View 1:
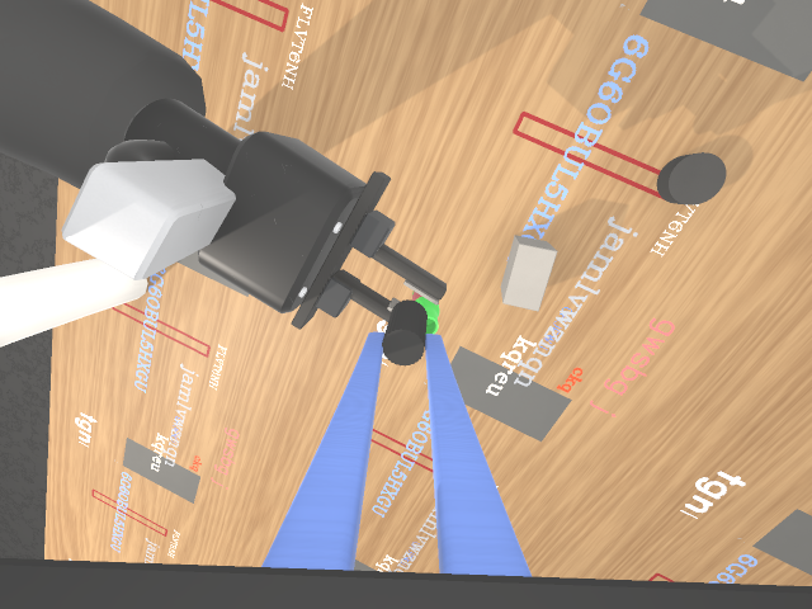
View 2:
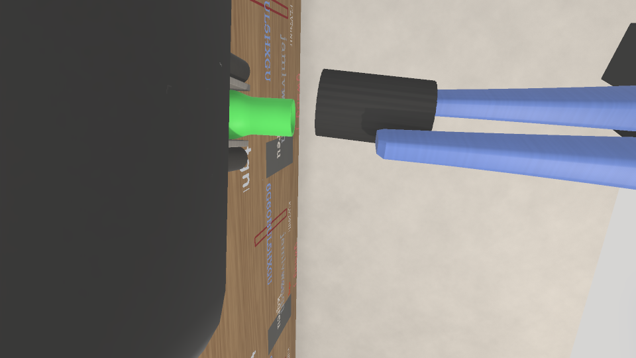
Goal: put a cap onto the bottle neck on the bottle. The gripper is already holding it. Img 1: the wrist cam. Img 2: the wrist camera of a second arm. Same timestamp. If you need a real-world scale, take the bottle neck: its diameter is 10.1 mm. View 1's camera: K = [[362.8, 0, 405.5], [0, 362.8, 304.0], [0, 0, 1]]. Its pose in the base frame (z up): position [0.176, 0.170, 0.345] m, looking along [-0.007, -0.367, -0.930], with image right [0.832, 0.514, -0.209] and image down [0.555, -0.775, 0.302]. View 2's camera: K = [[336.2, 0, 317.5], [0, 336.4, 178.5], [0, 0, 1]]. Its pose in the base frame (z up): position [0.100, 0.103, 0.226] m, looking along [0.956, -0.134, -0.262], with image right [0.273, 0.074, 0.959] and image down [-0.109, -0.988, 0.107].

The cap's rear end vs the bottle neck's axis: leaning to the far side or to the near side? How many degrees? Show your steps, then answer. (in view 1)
Leading end at [409, 316]
20 mm back along its center line: [404, 340]
If it were straight, that would be at [408, 339]
The difference has a component of 1.4 px to the far side
At about 2.37 px/mm, that's 1.4 / 2.37 = 0.6 mm
Its rear end leans asin(0.6 / 20) = 2° that way, so its leading end points to the near side
Final answer: Far side, 2°
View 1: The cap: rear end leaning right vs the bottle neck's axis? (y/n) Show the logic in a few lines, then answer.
Leading end at [409, 316]
20 mm back along its center line: [404, 340]
If it were straight, that would be at [408, 339]
The difference has a component of 4.5 px left
At about 2.69 px/mm, that's 4.5 / 2.69 = 1.7 mm
Its rear end leans asin(1.7 / 20) = 5° that way, so its leading end points right
Final answer: No
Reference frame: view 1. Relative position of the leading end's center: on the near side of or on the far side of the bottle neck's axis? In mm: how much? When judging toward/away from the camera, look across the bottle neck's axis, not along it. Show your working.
View 1: leading end at [409, 316], bottle neck at [427, 326]
View 2: leading end at [320, 102], bottle neck at [293, 118]
Let g be the gap along the axis, d the offset away from view 1's camera, and s the offset to the right in view 1
s ≈ -7.8 mm
In view 1 it looks -5.0 mm out along the axis: 0.46 g + 0.89 d + 0.05 s = -5.0
In view 2 it looks 6.3 mm out along the axis: 0.99 g + 0.07 d + 0.11 s = 6.3
Solving: g = 7.9 mm, d = -9.3 mm
Final answer: Near side, 9.3 mm
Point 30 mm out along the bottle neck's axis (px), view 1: [430, 363]
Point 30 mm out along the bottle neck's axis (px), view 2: [404, 123]
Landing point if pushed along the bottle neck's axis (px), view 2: [287, 101]
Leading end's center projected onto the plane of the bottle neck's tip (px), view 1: [409, 308]
